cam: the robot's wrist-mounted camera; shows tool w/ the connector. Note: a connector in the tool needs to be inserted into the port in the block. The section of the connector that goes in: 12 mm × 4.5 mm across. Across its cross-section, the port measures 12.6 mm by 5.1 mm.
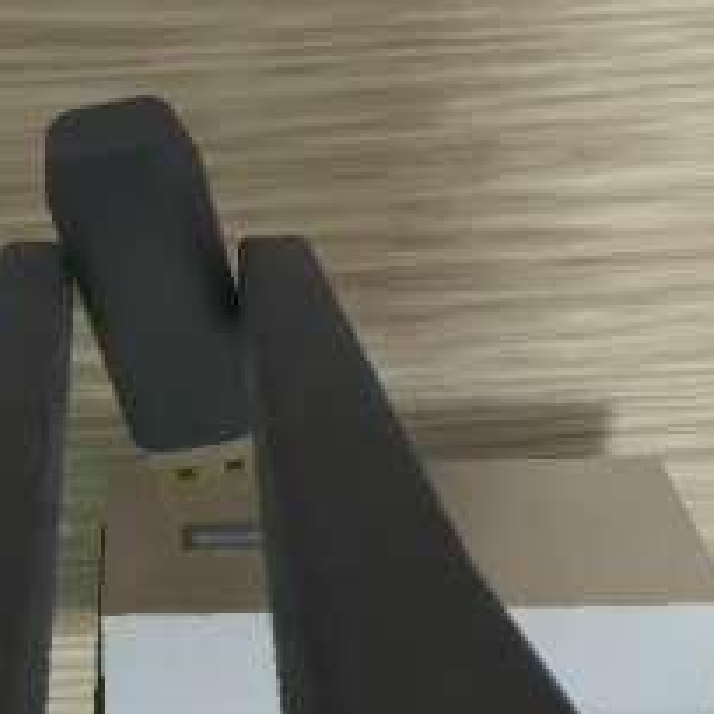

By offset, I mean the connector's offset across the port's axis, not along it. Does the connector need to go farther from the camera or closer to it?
Farther from the camera, by 1.4 mm.

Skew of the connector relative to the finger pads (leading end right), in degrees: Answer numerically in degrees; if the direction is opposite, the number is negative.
12

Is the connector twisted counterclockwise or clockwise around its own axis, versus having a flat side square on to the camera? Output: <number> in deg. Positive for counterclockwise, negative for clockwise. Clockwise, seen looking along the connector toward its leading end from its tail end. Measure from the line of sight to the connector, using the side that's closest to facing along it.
-10

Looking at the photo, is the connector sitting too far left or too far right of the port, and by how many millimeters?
Too far left, 2.0 mm

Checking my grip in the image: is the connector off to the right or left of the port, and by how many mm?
Left, 2.0 mm

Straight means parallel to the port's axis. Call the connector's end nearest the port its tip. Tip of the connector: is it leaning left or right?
Right.

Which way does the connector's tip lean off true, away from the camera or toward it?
Away

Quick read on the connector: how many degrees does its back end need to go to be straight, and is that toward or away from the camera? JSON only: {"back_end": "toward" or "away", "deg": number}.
{"back_end": "away", "deg": 18}
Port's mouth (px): (236, 535)
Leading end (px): (219, 484)
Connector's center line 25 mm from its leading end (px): (172, 333)
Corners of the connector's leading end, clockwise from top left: (165, 477), (270, 459), (274, 491), (167, 510)
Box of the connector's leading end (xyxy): [165, 459, 274, 510]
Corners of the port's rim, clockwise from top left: (180, 523), (290, 521), (294, 548), (181, 550)
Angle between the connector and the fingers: 73°
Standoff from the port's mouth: 7.9 mm
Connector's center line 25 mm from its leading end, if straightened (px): (219, 283)
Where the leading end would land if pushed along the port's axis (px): (219, 543)
